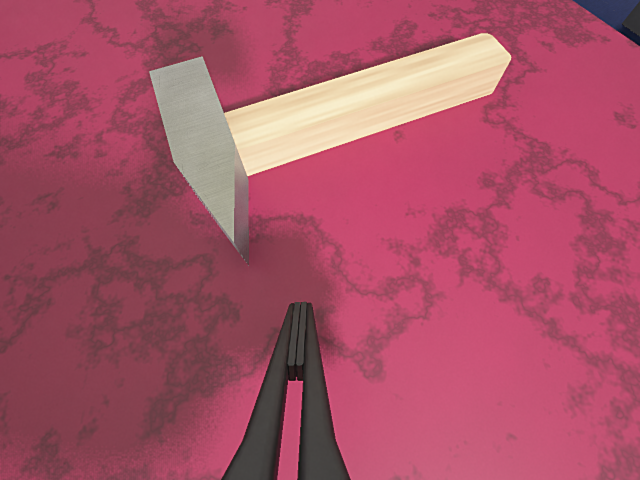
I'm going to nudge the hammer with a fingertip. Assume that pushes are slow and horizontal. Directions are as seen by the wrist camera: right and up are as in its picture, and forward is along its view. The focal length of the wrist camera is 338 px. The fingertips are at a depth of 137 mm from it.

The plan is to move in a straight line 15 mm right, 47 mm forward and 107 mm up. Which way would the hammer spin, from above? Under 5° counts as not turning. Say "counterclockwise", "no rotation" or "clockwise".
counterclockwise

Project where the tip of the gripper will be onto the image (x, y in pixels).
[334, 94]

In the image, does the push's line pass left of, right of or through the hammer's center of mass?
Right of it

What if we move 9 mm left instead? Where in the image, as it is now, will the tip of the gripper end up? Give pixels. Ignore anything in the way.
[278, 308]

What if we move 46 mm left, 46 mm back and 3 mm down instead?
[121, 354]
